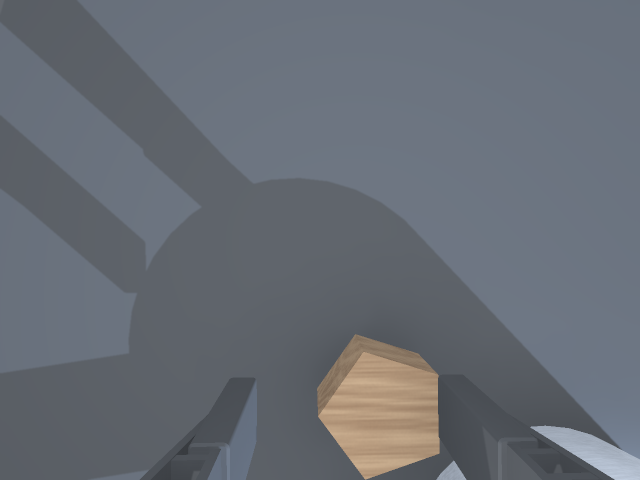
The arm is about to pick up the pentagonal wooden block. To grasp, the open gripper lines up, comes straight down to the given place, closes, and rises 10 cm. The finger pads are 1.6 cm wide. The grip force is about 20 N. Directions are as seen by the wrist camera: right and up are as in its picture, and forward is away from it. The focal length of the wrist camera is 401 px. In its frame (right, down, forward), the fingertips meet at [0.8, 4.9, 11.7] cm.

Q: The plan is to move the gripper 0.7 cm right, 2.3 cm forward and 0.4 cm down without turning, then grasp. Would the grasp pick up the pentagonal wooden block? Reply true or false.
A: true
